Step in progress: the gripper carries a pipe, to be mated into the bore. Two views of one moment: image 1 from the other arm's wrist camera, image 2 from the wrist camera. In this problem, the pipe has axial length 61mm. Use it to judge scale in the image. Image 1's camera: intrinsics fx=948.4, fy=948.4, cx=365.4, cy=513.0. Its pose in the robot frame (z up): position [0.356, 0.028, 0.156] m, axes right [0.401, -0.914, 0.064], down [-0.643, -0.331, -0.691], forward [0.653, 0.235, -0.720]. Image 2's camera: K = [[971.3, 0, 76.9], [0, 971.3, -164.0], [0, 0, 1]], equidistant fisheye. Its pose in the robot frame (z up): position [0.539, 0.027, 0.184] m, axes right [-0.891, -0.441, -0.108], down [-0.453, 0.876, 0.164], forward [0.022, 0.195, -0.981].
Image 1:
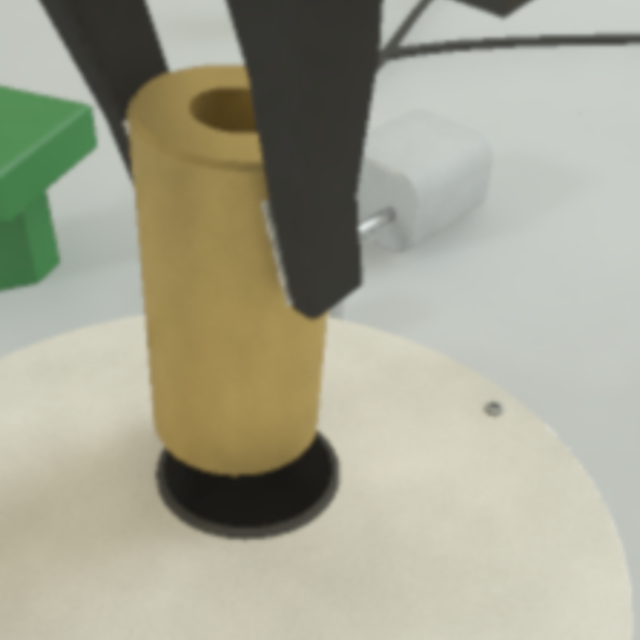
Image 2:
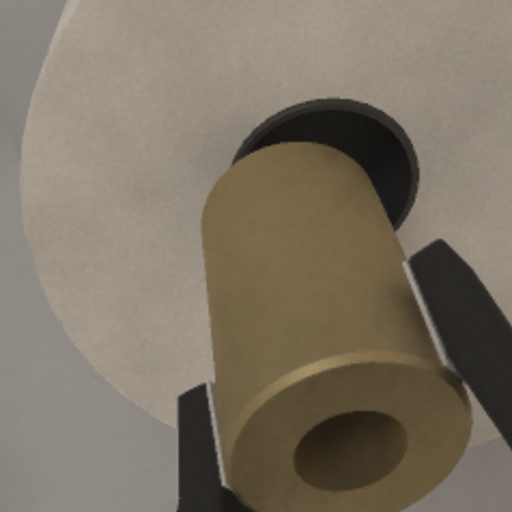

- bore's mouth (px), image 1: (248, 466)
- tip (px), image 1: (236, 415)
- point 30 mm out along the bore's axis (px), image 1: (244, 340)
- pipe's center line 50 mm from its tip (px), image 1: (238, 177)
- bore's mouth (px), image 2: (324, 189)
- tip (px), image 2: (290, 221)
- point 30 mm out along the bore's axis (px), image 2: (347, 282)
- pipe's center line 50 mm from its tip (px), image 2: (337, 399)
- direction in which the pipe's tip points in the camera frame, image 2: [0.07, -0.12, 0.99]
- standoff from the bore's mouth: 7.3 mm
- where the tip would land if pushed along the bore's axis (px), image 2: (286, 200)
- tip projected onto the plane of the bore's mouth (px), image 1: (237, 443)

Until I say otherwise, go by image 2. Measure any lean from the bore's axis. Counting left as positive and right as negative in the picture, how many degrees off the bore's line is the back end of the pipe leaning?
-3°

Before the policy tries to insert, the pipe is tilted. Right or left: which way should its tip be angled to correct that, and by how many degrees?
Right, 3 degrees

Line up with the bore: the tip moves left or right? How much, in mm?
right, 7.2 mm

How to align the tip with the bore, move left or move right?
right

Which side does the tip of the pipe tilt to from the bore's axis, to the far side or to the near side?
far side
